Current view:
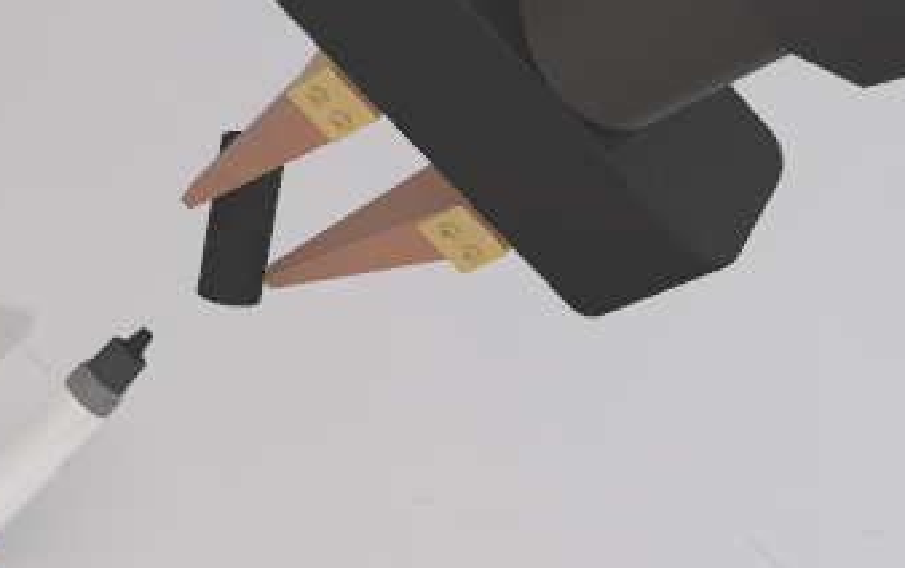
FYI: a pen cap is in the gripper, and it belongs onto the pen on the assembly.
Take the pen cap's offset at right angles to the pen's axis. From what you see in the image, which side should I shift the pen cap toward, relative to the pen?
The left
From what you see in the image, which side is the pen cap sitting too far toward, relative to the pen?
The right
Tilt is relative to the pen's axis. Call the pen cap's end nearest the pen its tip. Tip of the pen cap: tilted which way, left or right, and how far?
33° to the right
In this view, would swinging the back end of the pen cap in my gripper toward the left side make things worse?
Yes
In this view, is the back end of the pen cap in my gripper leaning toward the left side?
Yes
